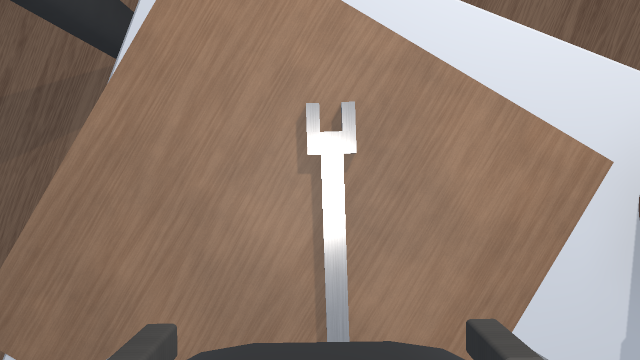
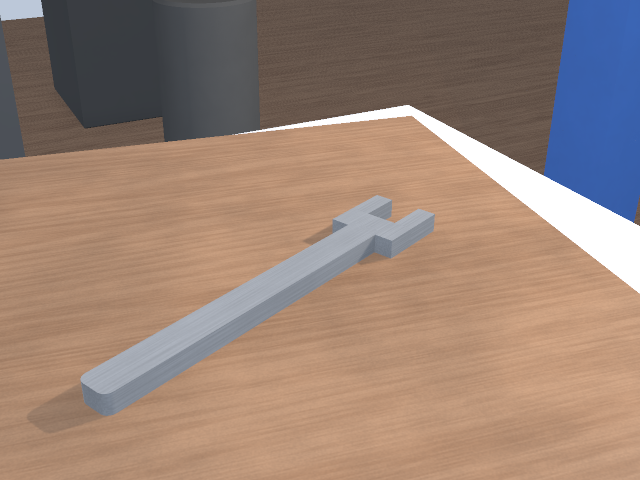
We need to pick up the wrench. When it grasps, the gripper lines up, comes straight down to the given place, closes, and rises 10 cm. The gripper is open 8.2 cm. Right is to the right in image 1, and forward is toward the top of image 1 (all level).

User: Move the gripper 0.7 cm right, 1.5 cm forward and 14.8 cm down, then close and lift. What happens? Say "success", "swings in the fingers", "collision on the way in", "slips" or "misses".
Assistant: misses
